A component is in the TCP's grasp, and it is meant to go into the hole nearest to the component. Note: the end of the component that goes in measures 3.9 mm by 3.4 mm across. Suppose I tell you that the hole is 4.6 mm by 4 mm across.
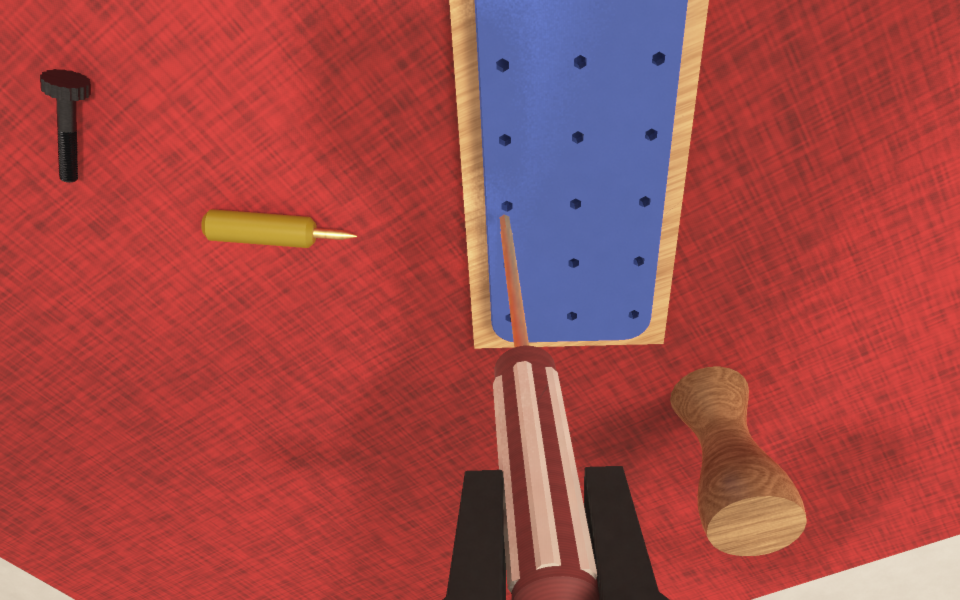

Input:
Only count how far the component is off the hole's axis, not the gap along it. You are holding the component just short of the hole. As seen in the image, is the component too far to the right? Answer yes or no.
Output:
No
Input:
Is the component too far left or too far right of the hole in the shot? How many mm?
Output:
Left, 0.9 mm
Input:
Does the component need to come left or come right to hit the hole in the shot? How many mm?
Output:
Right, 0.9 mm
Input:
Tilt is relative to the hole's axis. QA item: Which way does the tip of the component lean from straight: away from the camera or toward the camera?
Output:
The tip leans 2° away from the camera.
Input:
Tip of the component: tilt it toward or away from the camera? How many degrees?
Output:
Toward, 2°
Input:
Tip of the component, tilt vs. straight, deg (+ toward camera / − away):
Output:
-2°
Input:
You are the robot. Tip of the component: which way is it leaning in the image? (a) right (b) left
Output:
b
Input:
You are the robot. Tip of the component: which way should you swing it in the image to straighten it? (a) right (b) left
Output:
a
